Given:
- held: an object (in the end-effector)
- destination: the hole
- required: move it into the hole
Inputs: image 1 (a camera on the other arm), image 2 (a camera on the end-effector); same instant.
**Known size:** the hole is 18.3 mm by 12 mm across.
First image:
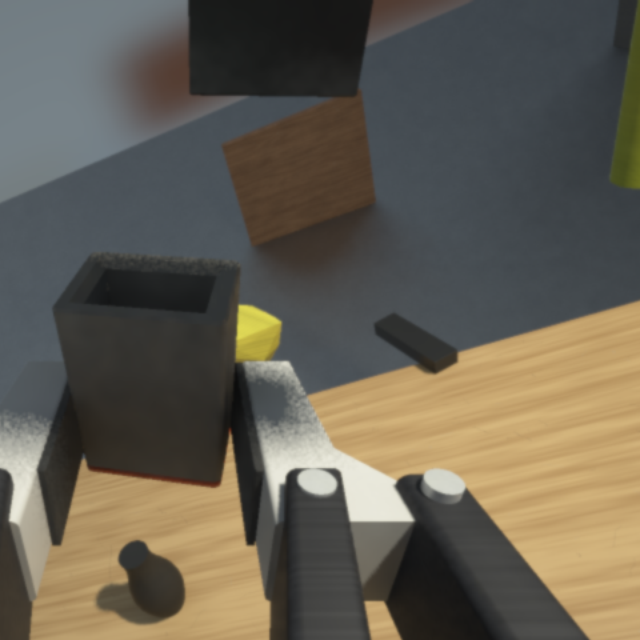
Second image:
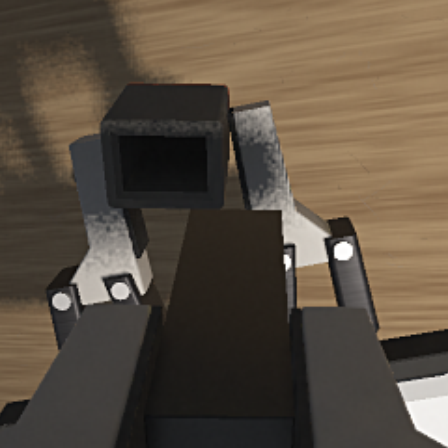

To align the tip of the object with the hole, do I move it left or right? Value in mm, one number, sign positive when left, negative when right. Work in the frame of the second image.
17

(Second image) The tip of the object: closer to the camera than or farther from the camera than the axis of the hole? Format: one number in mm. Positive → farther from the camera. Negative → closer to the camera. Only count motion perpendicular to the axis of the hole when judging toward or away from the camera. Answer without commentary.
0
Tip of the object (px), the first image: [273, 86]
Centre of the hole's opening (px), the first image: [151, 282]
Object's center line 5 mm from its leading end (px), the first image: [278, 27]
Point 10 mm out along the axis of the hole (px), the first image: [146, 216]
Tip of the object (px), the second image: [236, 235]
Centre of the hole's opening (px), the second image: [163, 166]
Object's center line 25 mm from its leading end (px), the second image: [231, 299]
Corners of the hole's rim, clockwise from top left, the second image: [117, 137], [205, 138], [207, 194], [122, 193]
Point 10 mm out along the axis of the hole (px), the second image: [157, 182]
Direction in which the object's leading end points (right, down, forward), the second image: [0.00, -0.53, 0.85]
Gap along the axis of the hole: 26 mm
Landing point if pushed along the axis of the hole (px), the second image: [239, 186]
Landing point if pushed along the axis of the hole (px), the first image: [256, 305]
